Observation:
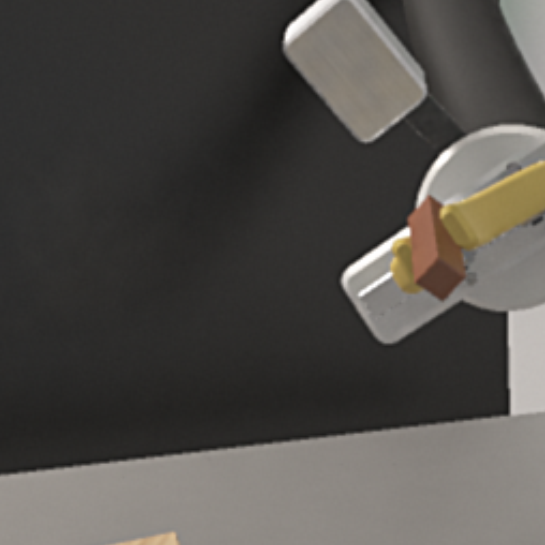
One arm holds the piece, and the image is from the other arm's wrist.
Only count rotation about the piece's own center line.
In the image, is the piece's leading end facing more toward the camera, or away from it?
Toward

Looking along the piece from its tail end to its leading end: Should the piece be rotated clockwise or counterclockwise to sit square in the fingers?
Counterclockwise

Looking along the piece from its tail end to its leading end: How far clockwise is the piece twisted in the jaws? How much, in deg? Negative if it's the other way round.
+15
